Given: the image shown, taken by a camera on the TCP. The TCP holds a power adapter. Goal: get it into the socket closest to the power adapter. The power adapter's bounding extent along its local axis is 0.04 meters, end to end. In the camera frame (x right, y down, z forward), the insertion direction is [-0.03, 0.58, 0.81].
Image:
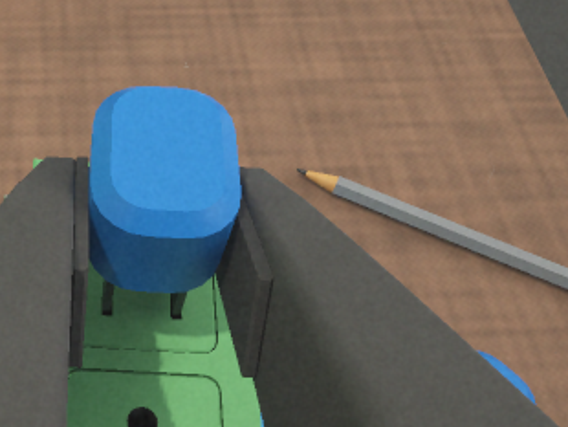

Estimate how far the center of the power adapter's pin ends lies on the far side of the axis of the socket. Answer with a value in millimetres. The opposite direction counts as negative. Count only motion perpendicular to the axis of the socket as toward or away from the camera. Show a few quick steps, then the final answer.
Tip at (140, 273), socket at (141, 276)
Gap along the axis ≈ 1.4 mm
Pushed straight in, it lands at (140, 276)
Its miss has a component of 0.5 px towards the camera
Scale that way ≈ 4.65 px/mm
Offset = 0.5 / 4.65 = 0.1 mm
=> -0.1
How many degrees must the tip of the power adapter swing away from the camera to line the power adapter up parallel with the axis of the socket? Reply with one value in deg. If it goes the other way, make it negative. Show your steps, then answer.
If it were straight, the power adapter would be seen about 29° from end-on
It's seen about 29° from end-on
Its rear end leans 29 - 29 = 0°
=> 0
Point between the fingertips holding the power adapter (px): (149, 202)
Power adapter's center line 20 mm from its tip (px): (152, 216)
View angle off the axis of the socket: 29°
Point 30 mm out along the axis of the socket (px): (160, 186)
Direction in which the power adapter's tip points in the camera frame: [-0.03, 0.58, 0.81]
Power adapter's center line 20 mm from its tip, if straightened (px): (152, 216)
